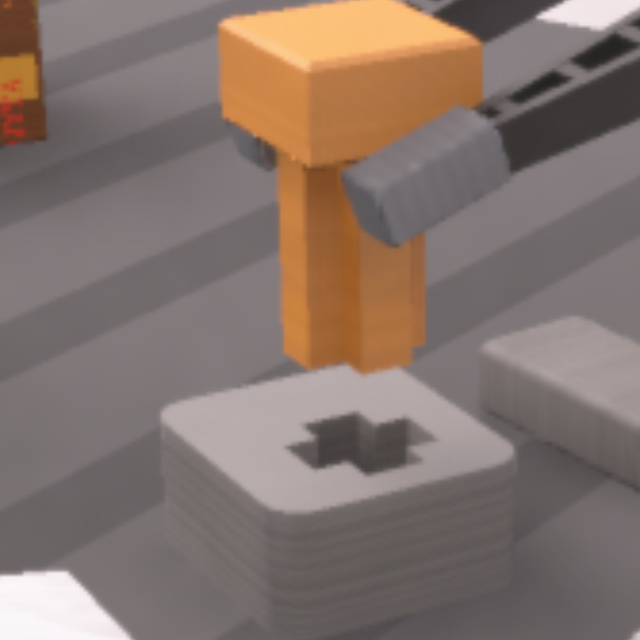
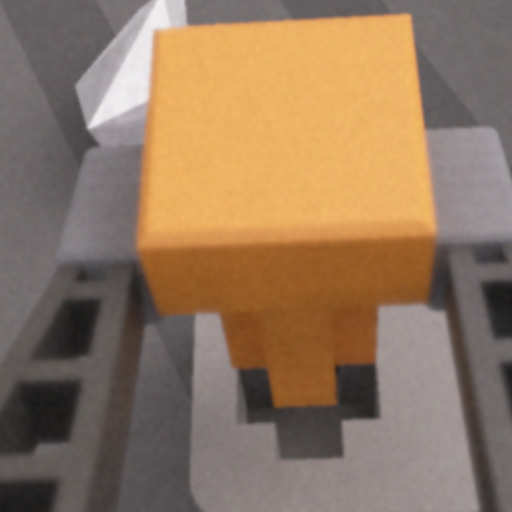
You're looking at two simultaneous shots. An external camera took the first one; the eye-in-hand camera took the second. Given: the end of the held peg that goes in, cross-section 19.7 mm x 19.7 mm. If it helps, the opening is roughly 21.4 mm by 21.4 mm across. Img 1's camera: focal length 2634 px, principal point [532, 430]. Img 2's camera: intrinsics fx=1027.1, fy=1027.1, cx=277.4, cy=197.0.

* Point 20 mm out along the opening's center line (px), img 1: [359, 321]
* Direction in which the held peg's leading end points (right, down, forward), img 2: [0.06, 0.56, 0.83]
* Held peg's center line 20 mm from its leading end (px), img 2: [296, 266]
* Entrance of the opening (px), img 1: [361, 443]
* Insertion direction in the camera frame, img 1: [-0.01, 0.91, 0.41]
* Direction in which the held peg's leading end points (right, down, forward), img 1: [-0.01, 0.91, 0.41]
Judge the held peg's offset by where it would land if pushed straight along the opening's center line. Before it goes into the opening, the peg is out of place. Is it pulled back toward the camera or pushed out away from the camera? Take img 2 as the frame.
Pushed out
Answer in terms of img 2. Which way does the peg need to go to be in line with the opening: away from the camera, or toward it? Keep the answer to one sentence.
It needs to go toward the camera.
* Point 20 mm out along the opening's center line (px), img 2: [301, 330]
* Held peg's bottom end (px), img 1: [355, 347]
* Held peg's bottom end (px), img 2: [303, 338]
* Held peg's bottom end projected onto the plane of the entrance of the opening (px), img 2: [307, 385]
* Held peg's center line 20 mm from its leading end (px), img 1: [352, 221]
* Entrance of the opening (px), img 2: [307, 390]
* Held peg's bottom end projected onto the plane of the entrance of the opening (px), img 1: [357, 444]
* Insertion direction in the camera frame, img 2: [0.06, 0.56, 0.83]
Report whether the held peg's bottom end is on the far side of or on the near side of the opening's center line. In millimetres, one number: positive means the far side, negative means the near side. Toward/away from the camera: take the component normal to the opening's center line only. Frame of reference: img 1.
-0.3
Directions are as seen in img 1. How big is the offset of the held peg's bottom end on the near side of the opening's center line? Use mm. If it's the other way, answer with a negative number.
+0.3
